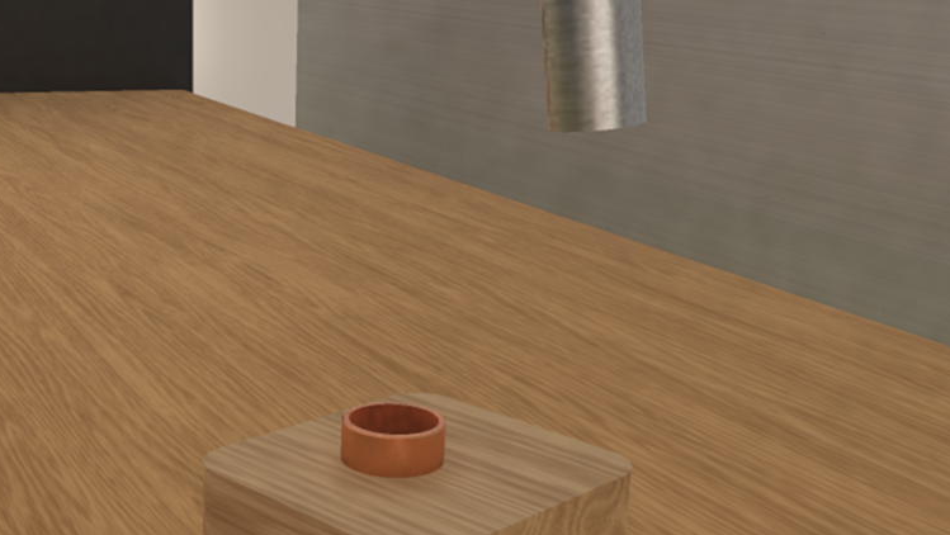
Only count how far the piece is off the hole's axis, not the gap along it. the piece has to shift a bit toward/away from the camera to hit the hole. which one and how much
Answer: away, 15 mm
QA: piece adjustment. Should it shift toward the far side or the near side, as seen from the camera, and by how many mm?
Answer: Far side, 15 mm
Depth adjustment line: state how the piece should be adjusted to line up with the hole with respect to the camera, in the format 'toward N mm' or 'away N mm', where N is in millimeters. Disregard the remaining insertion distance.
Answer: away 15 mm
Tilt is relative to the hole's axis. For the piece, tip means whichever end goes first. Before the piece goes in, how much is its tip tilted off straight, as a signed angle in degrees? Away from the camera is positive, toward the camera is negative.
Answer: -2°
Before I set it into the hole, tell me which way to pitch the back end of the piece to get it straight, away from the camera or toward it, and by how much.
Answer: Toward the camera by 2°
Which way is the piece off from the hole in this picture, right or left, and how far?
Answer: Right, 41 mm
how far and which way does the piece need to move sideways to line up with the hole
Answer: 41 mm left
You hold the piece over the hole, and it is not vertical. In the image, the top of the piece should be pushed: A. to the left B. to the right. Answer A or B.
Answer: B
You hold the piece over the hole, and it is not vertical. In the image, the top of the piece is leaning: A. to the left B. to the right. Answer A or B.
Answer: A
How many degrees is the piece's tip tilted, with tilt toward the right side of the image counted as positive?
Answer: 8°
